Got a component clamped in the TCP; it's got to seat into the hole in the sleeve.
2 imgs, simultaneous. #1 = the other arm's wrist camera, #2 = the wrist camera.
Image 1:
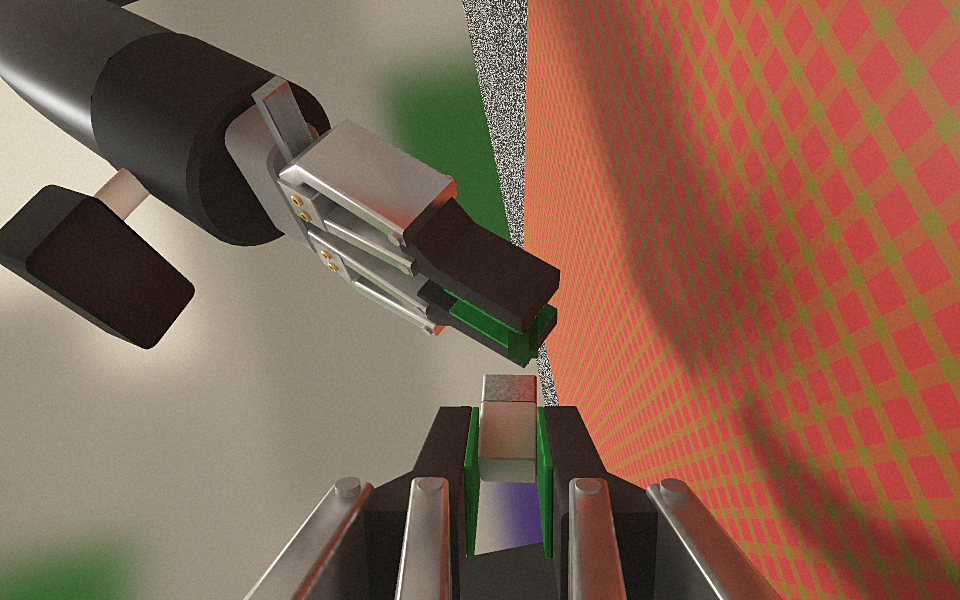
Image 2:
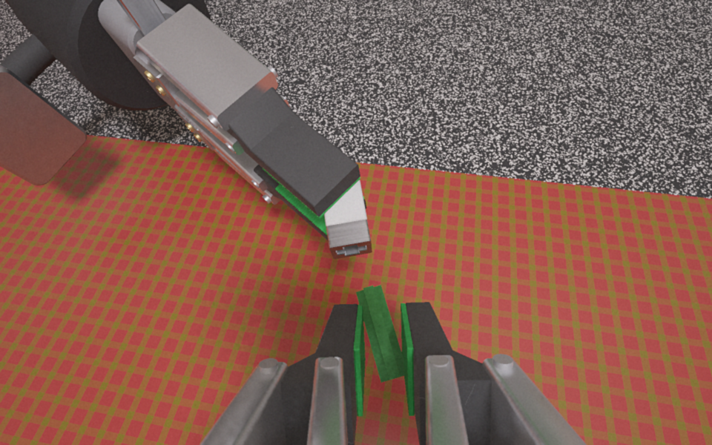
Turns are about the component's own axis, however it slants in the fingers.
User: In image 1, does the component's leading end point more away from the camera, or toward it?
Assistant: Toward
